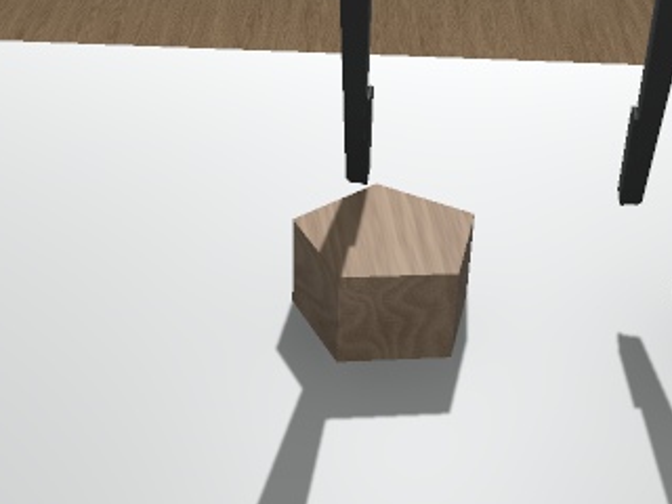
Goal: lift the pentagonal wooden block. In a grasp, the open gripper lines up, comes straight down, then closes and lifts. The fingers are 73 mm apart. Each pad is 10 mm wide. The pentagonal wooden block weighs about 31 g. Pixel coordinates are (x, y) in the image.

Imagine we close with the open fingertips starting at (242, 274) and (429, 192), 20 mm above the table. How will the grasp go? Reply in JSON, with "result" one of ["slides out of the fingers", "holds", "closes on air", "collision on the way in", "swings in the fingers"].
{"result": "holds"}
